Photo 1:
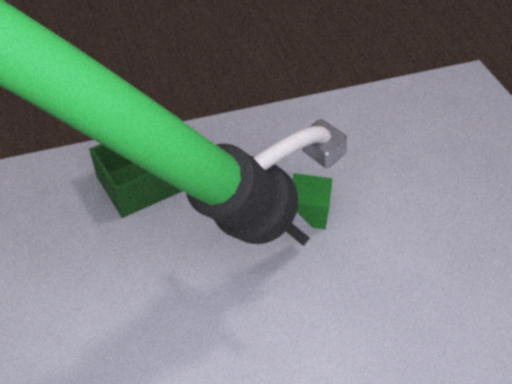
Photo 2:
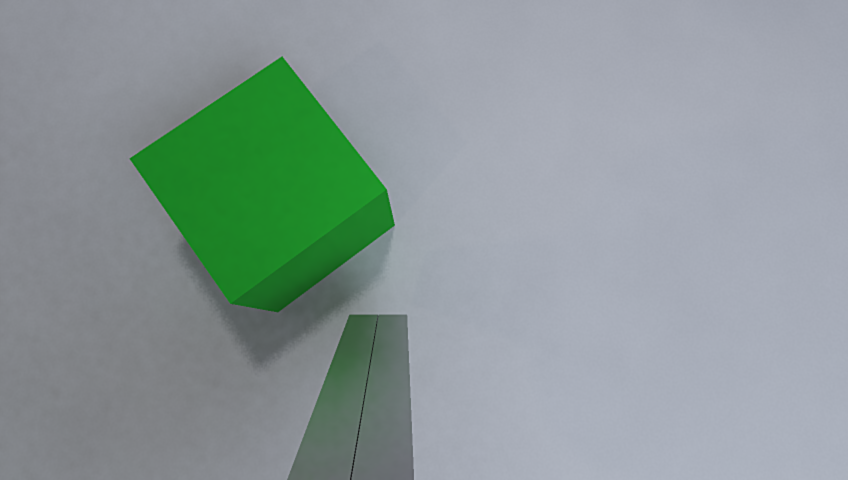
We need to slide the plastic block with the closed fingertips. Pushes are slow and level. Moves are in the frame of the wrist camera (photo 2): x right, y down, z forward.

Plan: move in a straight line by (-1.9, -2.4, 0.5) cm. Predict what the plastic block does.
It slides along with almost no turn.
